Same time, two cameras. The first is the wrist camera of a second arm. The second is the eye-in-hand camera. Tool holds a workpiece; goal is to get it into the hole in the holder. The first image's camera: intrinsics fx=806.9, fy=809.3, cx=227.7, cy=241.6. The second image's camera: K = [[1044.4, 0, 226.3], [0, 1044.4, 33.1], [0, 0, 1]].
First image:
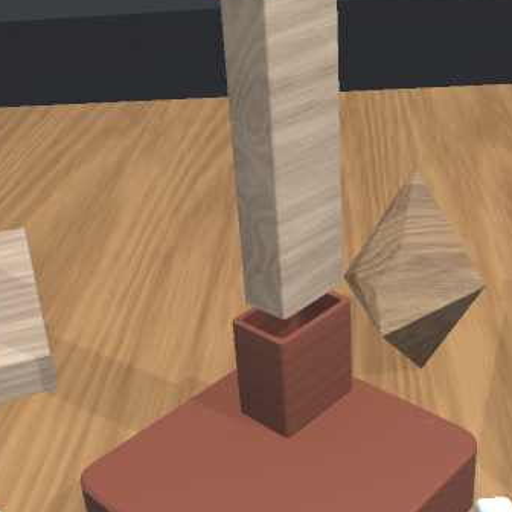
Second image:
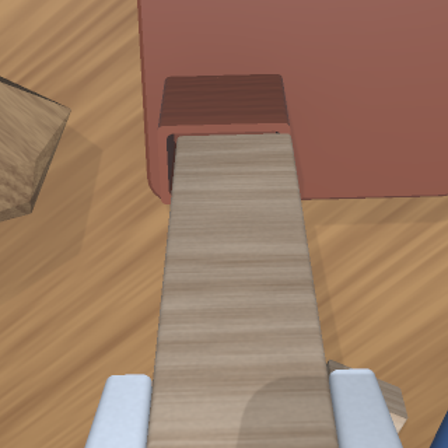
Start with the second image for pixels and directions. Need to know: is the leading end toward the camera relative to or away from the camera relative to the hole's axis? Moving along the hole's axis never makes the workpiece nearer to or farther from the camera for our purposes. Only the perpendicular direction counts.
toward
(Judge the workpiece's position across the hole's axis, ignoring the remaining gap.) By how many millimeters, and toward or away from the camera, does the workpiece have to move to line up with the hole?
3.2 mm away from the camera.
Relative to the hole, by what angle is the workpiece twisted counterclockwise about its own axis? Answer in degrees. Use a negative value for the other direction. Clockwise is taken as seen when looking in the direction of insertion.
0
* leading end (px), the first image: [294, 292]
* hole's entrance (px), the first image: [292, 309]
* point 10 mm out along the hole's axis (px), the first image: [290, 275]
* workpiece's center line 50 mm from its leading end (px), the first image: [284, 92]
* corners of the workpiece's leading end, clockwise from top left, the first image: [244, 302], [304, 266], [344, 282], [284, 320]
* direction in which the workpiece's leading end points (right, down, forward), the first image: [0.08, 0.89, 0.44]
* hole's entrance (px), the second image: [224, 164]
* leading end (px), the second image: [234, 165]
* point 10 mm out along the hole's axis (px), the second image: [224, 186]
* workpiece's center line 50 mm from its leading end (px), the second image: [238, 309]
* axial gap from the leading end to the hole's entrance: 7.3 mm
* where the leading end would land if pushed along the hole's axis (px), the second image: [234, 149]
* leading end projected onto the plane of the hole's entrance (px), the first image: [296, 317]
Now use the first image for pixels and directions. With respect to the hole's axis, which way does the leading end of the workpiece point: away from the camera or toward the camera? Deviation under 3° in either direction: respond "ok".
ok
